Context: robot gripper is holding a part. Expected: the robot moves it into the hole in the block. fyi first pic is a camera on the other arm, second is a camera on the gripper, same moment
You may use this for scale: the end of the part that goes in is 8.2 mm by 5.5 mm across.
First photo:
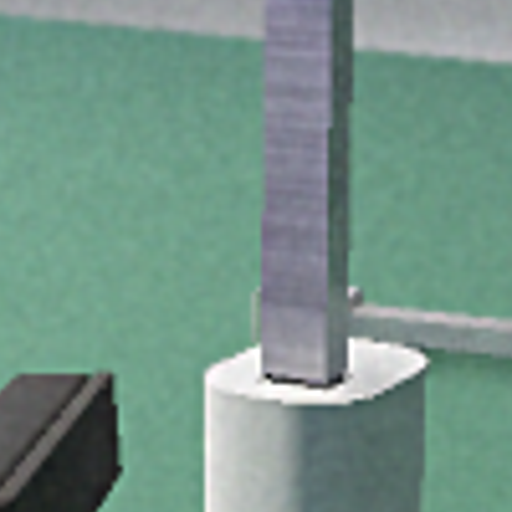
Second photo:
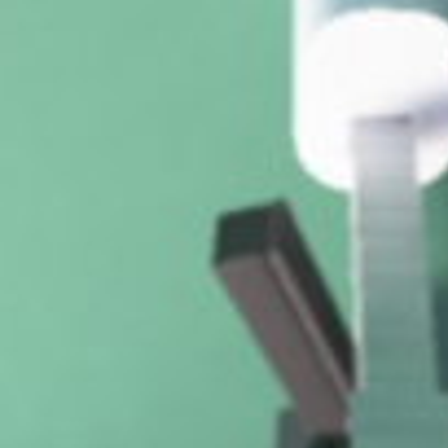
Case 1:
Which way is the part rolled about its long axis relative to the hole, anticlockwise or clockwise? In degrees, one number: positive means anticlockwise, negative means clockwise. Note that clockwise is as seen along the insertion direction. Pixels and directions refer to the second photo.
0
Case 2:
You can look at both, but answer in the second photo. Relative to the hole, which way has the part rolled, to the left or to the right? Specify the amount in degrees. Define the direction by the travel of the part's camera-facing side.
0°
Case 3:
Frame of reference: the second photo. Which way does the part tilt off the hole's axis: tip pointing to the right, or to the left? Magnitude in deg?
0°
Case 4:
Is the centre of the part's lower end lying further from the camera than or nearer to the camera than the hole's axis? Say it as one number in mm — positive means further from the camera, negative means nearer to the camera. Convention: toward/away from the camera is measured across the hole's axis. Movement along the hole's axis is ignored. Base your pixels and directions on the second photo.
-1
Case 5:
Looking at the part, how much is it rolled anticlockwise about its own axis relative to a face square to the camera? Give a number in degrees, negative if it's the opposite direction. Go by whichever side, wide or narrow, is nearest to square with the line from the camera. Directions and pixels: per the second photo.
-8
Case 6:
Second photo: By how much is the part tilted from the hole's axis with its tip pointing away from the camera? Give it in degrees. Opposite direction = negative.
0
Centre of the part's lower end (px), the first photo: x=304, y=375
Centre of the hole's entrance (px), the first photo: x=304, y=378
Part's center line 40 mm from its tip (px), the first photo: x=308, y=23
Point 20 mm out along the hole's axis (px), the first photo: x=306, y=206
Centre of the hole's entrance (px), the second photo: x=383, y=137
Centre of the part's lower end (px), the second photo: x=381, y=134
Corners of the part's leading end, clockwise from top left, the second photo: x=352, y=117, x=414, y=118, x=410, y=152, x=349, y=151
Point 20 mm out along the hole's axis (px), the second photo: x=389, y=242
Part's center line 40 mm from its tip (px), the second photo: x=395, y=362
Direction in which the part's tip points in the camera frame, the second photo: [0.00, -0.83, 0.56]
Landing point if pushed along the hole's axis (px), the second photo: x=381, y=134
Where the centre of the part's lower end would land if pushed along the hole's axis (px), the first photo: x=304, y=377
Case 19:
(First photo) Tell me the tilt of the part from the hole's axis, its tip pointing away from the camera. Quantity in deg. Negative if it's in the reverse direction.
0
